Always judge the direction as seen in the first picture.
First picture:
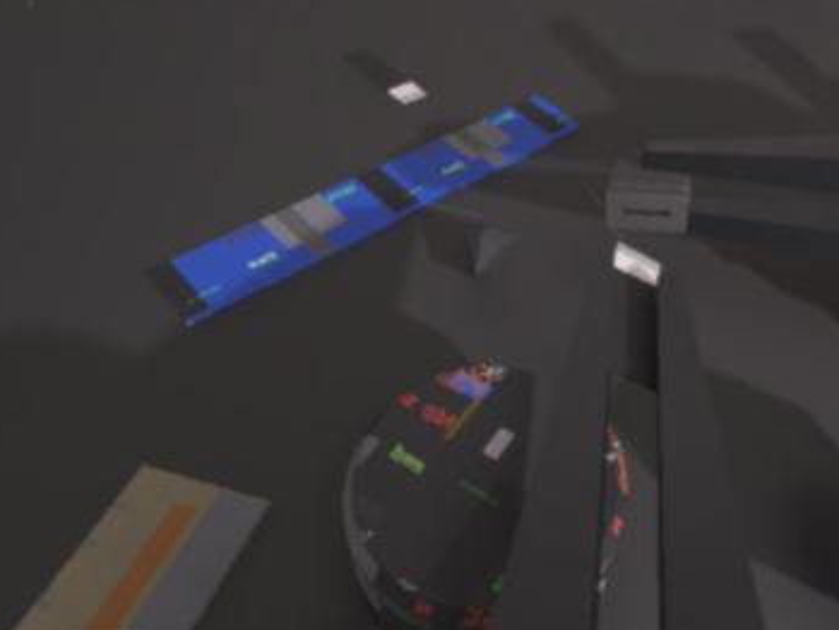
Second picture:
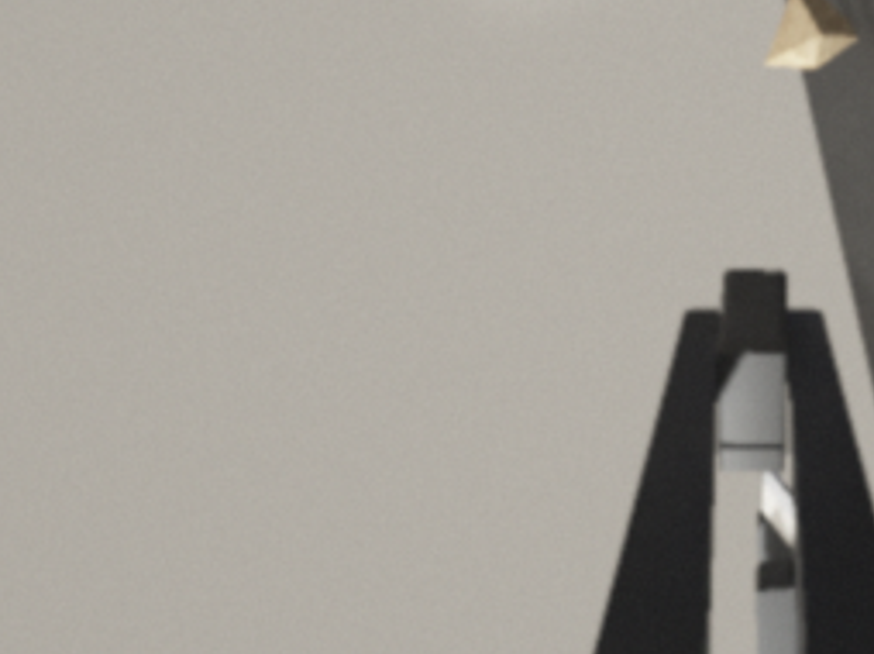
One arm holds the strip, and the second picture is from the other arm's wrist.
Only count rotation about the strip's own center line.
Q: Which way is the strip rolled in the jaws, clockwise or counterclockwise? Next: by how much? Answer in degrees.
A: clockwise, 29°
